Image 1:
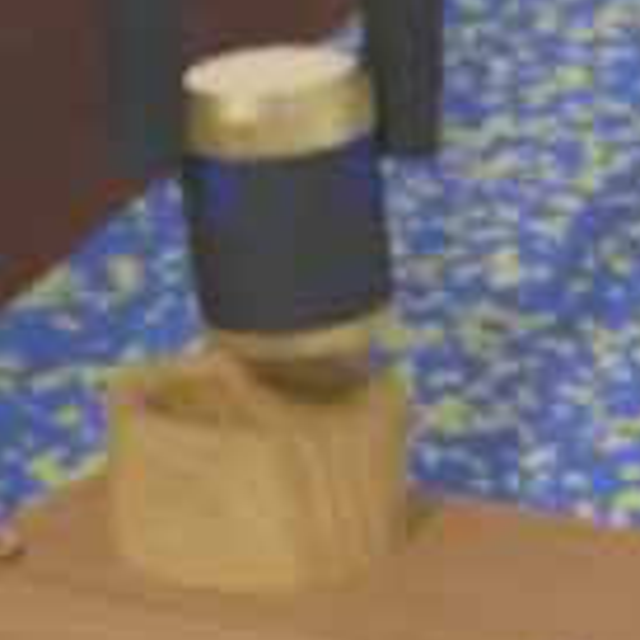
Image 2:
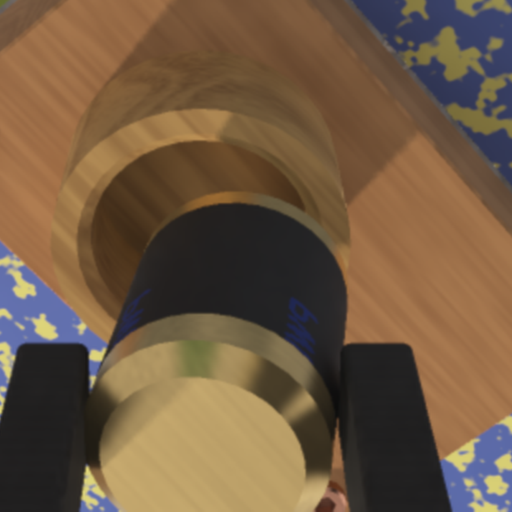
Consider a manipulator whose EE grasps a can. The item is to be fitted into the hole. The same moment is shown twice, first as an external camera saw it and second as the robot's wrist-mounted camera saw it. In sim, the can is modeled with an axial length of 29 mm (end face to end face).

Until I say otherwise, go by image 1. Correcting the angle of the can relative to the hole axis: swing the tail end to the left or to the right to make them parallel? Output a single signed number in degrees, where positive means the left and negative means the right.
-8
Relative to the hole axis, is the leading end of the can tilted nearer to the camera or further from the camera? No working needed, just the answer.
Further
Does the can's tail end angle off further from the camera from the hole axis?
No
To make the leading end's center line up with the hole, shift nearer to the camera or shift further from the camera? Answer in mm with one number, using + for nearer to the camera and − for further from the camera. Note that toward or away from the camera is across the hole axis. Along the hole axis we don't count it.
1.5
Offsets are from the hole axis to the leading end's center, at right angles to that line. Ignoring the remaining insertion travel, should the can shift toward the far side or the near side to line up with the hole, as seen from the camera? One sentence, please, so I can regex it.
It should shift toward the near side.
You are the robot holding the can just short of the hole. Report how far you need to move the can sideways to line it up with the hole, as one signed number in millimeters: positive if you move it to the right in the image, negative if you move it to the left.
-4.3 mm
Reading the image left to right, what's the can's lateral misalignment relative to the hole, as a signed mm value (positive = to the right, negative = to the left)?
+4.3 mm
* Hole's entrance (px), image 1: [259, 390]
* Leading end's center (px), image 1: [302, 339]
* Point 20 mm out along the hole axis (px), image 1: [261, 202]
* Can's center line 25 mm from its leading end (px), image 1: [272, 106]
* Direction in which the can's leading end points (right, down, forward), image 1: [0.05, 0.92, 0.38]
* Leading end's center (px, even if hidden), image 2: [246, 273]
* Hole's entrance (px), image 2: [200, 246]
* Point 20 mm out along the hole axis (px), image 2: [198, 359]
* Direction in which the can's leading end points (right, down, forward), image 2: [0.15, -0.38, 0.91]
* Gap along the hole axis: 5.2 mm
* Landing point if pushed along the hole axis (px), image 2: [245, 247]
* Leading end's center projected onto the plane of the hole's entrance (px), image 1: [302, 386]
